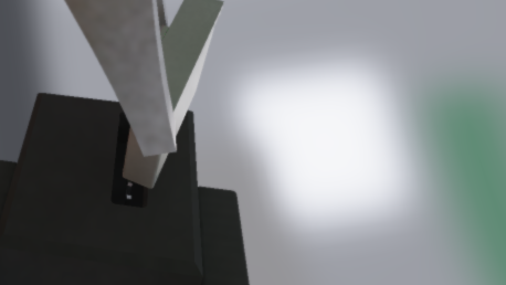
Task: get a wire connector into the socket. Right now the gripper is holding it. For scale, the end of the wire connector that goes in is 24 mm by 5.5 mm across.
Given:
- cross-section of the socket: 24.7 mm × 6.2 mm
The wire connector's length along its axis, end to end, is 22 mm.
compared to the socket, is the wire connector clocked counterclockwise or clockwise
clockwise

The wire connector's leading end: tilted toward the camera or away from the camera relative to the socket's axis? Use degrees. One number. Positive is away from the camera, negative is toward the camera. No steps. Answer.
12.8

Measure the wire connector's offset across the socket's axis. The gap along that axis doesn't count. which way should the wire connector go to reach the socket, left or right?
left

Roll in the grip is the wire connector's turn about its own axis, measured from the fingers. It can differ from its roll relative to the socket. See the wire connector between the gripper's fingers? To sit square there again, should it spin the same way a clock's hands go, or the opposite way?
It should spin the opposite way to a clock's hands, by 17.5°.

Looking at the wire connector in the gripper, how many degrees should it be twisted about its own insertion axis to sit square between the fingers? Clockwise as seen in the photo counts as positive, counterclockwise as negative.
-17.5°

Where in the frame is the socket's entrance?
[132, 155]

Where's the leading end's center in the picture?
[161, 131]

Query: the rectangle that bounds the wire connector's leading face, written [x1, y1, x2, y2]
[121, 80, 196, 190]

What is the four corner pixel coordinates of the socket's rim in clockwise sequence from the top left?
[119, 111], [150, 114], [147, 208], [110, 203]

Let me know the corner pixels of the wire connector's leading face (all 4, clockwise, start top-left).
[168, 80], [196, 90], [152, 190], [121, 177]

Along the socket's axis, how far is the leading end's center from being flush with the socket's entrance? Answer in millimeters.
7 mm

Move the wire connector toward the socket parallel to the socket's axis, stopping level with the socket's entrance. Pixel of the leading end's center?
[156, 157]

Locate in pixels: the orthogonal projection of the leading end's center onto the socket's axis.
[136, 128]
